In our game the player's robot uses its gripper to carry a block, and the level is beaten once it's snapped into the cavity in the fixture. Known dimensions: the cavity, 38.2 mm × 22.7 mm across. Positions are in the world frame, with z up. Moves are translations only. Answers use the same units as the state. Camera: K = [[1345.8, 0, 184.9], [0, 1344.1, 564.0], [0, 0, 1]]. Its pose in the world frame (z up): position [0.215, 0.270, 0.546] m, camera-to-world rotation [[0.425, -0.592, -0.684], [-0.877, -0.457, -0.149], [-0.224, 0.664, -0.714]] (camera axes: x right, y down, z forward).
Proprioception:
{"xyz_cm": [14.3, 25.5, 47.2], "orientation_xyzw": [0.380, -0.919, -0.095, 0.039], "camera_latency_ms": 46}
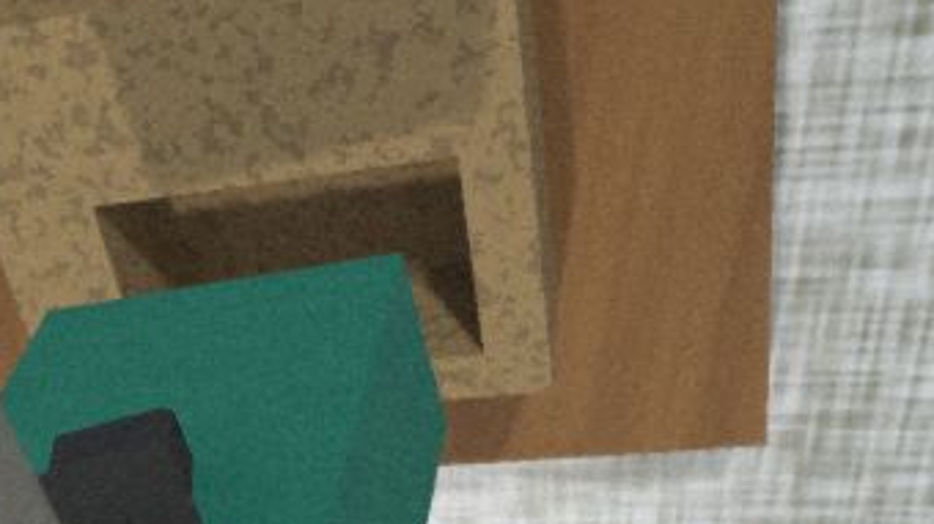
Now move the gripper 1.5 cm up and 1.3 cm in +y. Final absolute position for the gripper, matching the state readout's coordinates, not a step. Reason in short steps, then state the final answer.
Now at [14.3, 25.5, 47.2]
Move by [0.0, 1.3, 1.5]
x: 14.3 + 0.0 = 14.3
y: 25.5 + 1.3 = 26.8
z: 47.2 + 1.5 = 48.7
So: [14.3, 26.8, 48.7]
